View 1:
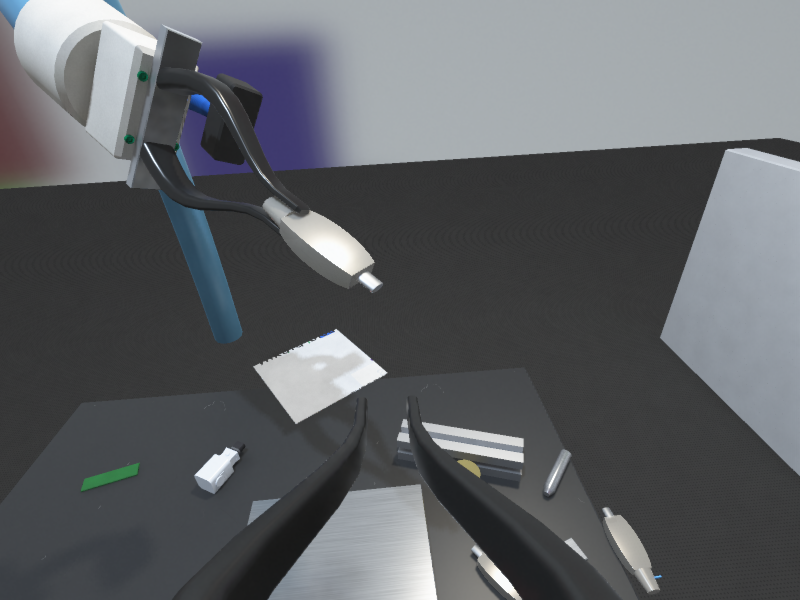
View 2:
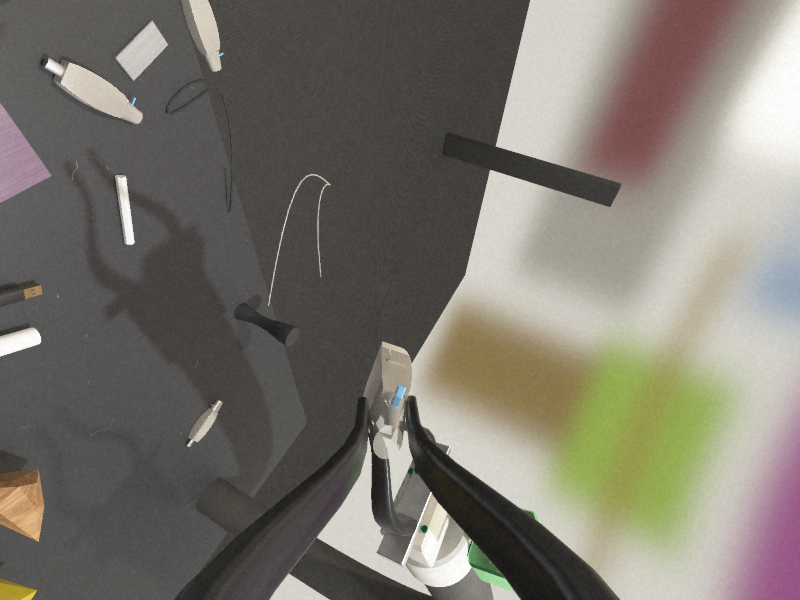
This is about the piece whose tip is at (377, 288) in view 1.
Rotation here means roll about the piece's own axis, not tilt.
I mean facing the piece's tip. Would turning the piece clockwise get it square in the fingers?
Yes

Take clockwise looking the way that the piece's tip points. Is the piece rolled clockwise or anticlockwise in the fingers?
Clockwise
